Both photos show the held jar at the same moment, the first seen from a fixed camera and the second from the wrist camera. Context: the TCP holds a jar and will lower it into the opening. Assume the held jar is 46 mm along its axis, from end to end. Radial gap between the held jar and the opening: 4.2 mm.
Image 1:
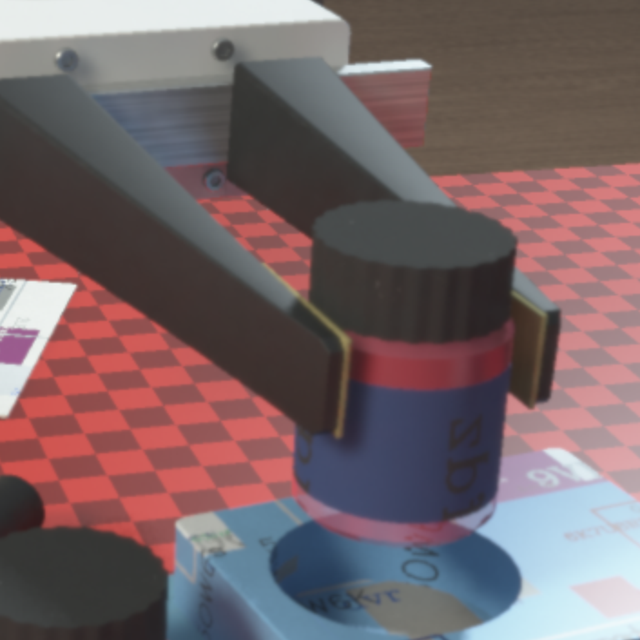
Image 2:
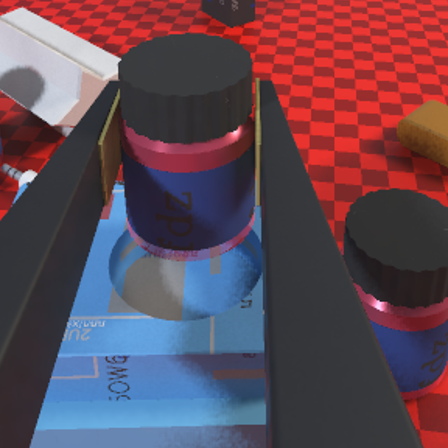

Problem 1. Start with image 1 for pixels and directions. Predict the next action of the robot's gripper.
It's lined up and straight, so slide it straight in.
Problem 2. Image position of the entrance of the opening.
(394, 569)
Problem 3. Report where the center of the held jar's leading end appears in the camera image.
(392, 504)
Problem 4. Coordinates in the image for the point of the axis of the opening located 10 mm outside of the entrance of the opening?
(398, 514)
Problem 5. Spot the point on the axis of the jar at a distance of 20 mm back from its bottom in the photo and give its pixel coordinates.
(401, 390)
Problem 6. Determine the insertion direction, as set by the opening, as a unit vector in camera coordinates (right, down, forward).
[-0.02, 0.93, 0.36]
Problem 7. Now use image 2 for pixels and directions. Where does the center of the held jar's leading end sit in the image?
(191, 220)
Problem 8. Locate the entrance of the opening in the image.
(187, 256)
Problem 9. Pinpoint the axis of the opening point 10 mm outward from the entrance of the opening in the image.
(186, 227)
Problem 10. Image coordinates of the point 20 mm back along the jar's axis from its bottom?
(189, 156)
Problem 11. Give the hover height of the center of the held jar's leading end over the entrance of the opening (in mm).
12
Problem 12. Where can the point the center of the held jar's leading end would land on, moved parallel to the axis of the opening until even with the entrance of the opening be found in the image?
(192, 256)
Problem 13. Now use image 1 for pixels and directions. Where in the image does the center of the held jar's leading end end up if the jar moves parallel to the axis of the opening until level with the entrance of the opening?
(387, 571)
